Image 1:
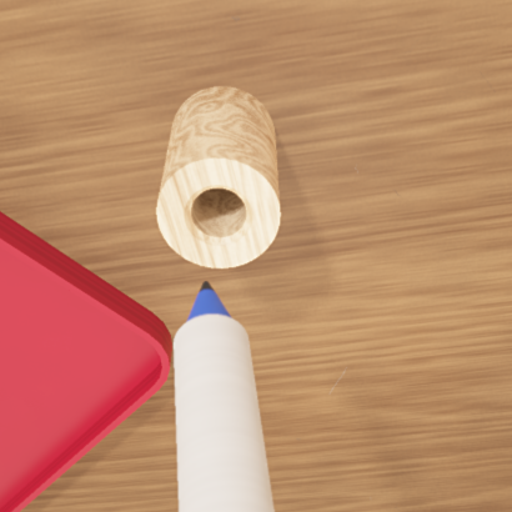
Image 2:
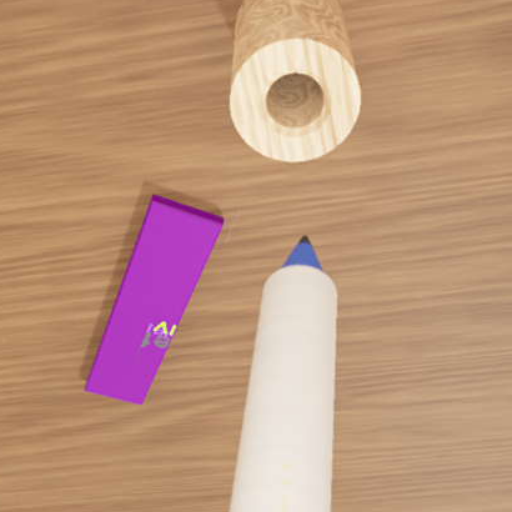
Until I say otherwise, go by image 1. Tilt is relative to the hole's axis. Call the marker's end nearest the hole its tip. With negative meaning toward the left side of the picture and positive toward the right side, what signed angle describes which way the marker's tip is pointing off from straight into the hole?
-6°
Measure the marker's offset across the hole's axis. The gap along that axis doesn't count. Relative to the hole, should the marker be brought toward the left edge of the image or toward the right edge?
It should be brought toward the right edge.
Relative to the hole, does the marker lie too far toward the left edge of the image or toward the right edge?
It lies too far toward the left edge.
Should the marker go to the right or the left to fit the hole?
It should go to the right.
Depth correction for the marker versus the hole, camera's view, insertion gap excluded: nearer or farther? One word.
farther
